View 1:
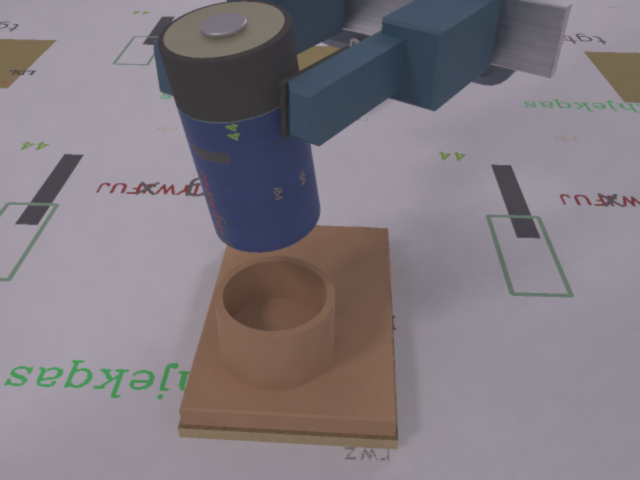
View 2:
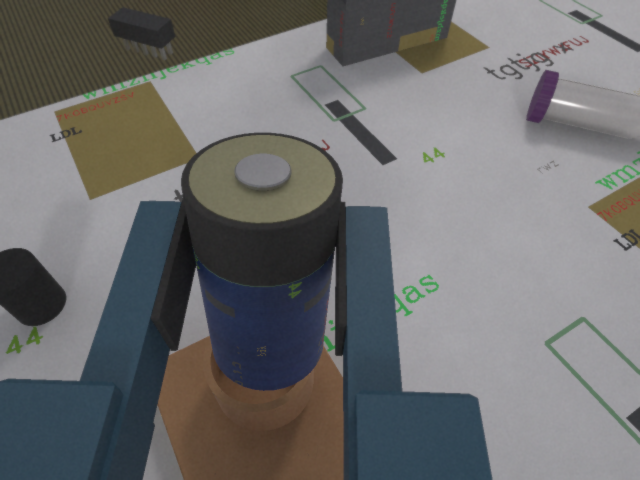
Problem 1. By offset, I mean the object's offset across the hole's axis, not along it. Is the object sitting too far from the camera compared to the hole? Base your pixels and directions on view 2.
No
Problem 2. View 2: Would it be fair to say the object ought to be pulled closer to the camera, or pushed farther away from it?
pushed
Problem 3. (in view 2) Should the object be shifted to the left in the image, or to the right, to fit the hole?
It should be shifted to the left.
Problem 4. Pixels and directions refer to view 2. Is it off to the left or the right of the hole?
right
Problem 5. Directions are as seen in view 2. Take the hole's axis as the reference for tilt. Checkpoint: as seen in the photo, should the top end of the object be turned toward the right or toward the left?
left
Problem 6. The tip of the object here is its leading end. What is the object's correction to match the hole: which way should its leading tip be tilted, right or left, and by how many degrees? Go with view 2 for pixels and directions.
Right, 5 degrees
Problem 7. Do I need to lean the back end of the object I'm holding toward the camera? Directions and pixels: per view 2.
Yes.
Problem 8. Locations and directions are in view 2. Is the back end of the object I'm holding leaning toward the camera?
No.
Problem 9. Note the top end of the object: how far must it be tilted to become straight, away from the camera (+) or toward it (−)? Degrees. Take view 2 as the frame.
-8°
